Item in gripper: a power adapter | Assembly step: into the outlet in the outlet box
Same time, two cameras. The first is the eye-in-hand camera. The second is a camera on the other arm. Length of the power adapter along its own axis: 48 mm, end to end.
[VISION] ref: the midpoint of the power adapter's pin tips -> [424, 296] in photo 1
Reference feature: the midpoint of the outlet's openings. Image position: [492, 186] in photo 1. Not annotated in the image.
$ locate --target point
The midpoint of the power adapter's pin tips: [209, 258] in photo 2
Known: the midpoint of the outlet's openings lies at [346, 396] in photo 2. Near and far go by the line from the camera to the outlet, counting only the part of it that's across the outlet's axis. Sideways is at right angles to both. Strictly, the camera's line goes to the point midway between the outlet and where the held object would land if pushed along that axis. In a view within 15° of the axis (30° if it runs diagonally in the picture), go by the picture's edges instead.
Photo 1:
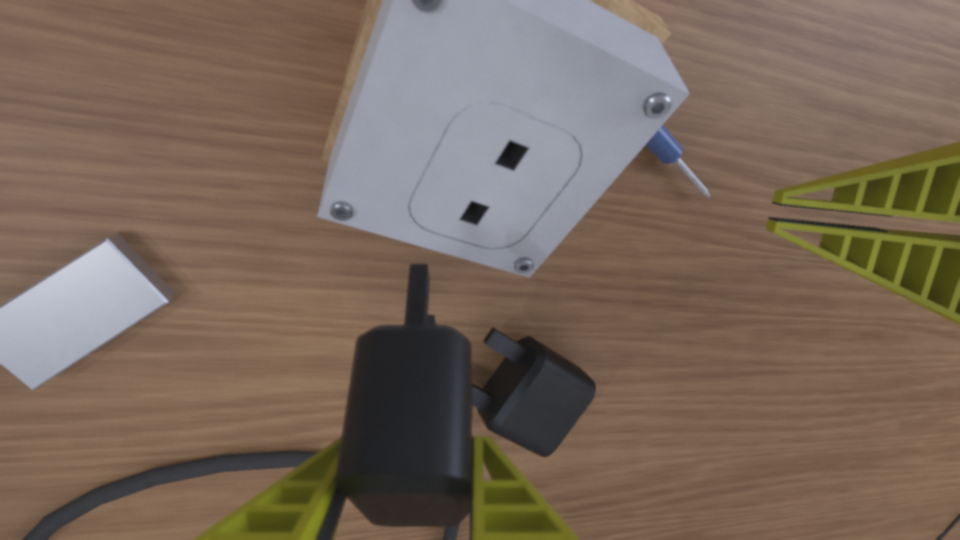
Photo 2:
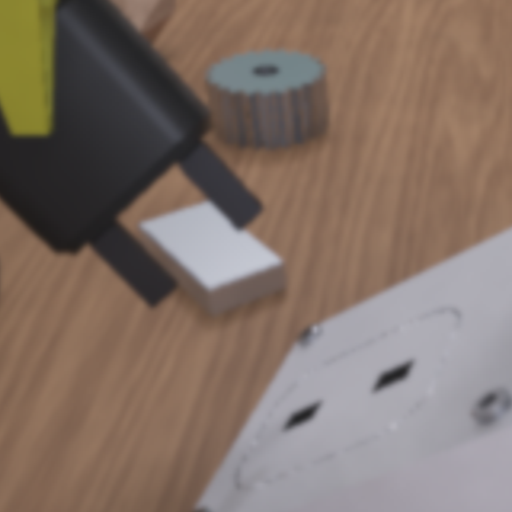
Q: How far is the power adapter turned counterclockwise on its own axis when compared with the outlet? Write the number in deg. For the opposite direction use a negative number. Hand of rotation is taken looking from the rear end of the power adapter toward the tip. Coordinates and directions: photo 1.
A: 26

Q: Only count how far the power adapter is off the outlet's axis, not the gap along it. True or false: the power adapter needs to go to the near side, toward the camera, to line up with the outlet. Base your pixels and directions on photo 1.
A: True

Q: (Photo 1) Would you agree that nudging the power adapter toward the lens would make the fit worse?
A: No

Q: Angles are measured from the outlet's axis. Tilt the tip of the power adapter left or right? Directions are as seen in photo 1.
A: Left

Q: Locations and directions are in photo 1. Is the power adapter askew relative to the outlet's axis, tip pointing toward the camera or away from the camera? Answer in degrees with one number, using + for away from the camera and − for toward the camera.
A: -5
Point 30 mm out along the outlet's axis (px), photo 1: [500, 270]
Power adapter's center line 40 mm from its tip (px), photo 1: [412, 467]
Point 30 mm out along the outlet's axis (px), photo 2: [240, 268]
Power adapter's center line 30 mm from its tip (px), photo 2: [89, 133]
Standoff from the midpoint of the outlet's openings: 31.2 mm
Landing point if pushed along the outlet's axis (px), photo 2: [311, 380]
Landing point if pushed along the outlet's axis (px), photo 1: [426, 208]

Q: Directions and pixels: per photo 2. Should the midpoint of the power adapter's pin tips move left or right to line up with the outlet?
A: Right

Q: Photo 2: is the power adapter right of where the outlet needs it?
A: no
